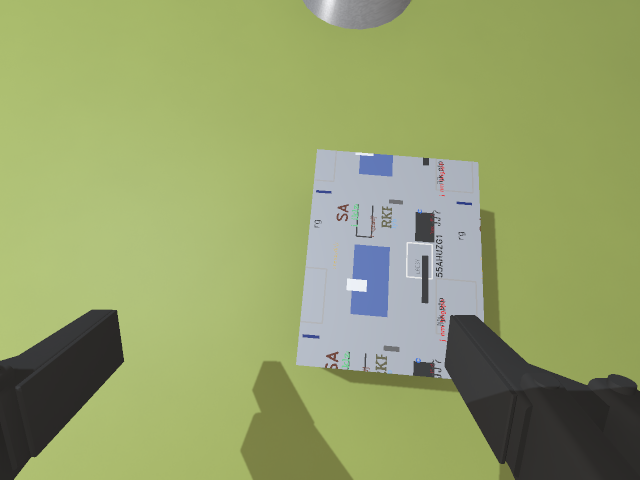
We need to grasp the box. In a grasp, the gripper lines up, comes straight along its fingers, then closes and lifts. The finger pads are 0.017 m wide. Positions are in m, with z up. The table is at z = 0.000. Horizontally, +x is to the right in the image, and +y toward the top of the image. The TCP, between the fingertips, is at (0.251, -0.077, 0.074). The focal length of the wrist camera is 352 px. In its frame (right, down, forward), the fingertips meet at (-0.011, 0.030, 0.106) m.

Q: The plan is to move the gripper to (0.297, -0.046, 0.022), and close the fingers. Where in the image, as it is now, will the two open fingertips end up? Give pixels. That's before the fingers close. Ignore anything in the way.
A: (289, 266) and (498, 269)

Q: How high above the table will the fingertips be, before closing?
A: 0.022 m

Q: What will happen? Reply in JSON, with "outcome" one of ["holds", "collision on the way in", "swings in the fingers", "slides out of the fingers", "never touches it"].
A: {"outcome": "holds"}
